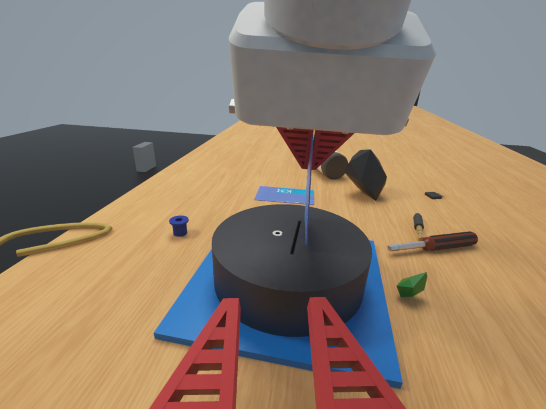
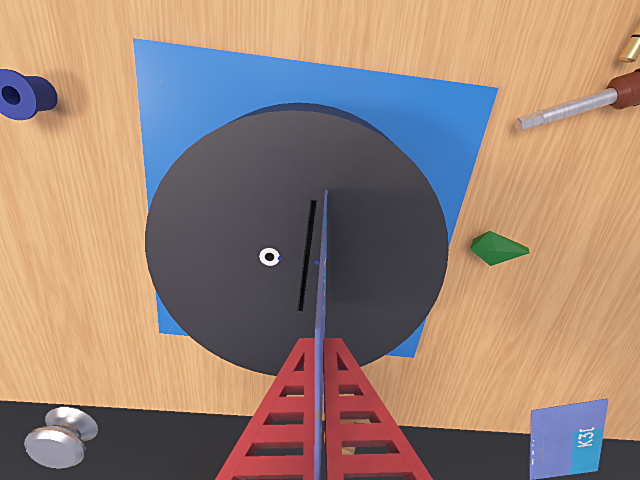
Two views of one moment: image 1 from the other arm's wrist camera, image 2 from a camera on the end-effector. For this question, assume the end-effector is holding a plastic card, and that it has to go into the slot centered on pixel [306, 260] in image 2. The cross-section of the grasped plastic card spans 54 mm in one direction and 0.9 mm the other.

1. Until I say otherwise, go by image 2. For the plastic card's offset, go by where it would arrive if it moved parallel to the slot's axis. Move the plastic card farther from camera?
Yes
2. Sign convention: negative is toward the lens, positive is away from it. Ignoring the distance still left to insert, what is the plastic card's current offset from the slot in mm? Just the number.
-5.8
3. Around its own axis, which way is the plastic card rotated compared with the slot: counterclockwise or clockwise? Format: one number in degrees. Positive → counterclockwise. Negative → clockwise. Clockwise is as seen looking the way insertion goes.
7
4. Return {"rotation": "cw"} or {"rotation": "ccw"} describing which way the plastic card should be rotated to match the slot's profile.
{"rotation": "cw"}
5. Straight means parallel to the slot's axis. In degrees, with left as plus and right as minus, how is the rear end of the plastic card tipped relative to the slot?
+2°
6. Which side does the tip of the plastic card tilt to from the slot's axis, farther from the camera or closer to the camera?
Farther
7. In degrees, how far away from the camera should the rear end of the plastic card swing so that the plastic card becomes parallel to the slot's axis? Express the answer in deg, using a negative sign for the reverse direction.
3
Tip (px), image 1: [305, 230]
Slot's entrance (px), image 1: [296, 235]
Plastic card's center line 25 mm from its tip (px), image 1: [307, 203]
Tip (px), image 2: [325, 252]
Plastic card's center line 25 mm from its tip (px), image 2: [324, 282]
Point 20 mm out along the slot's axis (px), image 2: [304, 286]
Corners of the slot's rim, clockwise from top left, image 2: [311, 202], [316, 202], [302, 311], [298, 311]
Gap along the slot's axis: 2.5 mm
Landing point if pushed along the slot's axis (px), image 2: [325, 249]
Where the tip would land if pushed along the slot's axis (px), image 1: [305, 232]
